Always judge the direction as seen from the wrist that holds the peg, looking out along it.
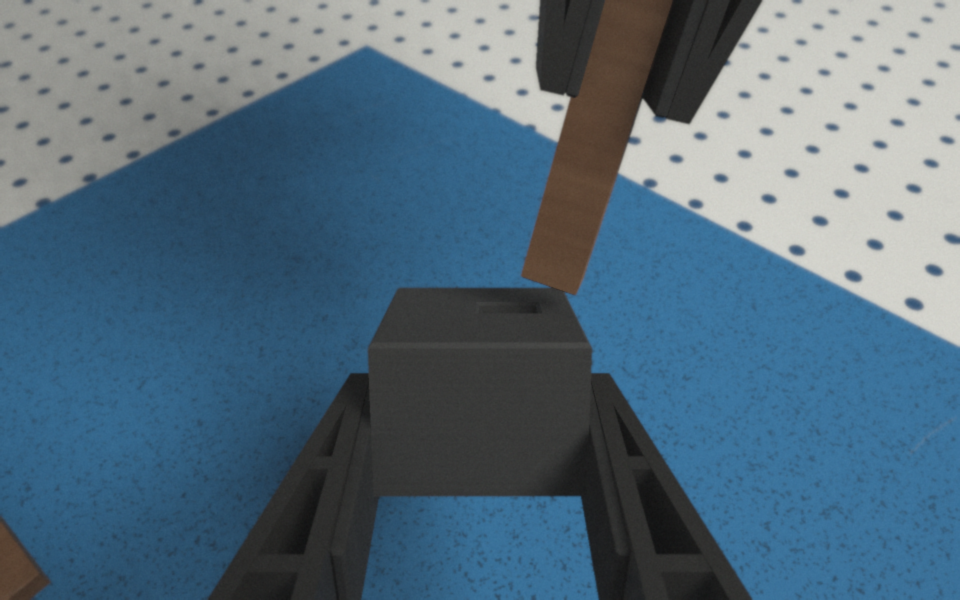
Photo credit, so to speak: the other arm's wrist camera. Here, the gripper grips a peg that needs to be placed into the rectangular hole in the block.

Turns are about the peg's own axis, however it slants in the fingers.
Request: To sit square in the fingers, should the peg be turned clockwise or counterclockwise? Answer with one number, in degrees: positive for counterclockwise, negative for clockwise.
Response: 17
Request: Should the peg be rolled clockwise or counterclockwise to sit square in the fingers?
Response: counterclockwise
